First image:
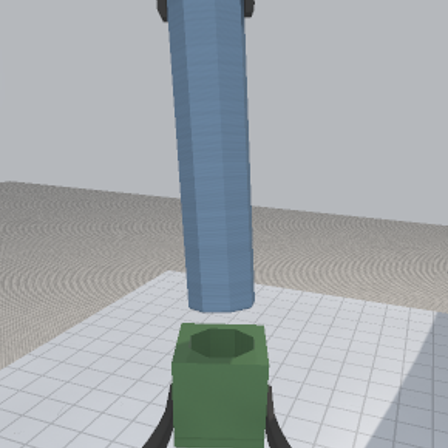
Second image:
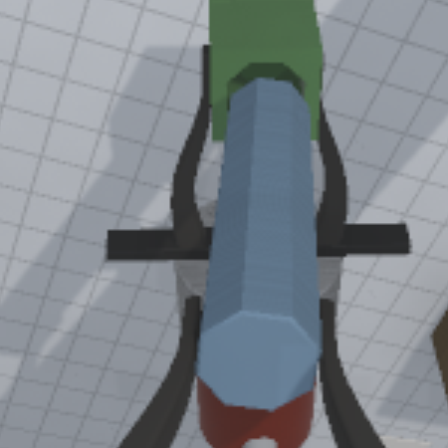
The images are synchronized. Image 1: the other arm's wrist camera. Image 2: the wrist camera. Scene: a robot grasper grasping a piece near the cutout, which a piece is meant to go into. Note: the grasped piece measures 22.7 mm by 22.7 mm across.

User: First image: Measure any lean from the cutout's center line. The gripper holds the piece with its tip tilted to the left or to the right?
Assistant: The tip is tilted to the right.
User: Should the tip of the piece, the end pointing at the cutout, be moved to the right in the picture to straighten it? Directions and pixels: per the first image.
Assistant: No
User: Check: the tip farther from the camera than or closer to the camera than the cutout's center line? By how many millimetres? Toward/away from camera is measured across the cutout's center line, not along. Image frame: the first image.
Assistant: farther, 2.5 mm
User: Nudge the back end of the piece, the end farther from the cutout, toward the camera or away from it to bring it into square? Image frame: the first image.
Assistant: Toward the camera
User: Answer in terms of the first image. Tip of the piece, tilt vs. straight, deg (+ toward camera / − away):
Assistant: 9°
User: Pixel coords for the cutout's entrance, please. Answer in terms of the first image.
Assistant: [221, 342]
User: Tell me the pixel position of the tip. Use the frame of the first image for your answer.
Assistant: [222, 305]
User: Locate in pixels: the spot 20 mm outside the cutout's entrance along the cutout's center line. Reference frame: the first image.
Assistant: [222, 291]
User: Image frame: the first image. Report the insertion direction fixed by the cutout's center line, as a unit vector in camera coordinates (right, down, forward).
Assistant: [-0.02, 0.91, 0.41]
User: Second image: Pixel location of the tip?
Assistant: [268, 114]
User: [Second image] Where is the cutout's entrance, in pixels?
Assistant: [265, 96]
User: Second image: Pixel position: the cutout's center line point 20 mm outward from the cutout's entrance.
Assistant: [269, 135]
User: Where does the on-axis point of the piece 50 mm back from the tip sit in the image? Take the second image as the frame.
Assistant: [264, 201]
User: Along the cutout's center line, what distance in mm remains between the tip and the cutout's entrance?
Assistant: 13.4 mm
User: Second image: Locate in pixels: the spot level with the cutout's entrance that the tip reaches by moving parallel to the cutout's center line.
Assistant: [265, 89]
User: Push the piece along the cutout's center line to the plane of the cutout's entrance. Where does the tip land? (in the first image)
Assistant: [221, 339]
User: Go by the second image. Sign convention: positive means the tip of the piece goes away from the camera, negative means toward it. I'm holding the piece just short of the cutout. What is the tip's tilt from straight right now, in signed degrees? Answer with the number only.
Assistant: 10
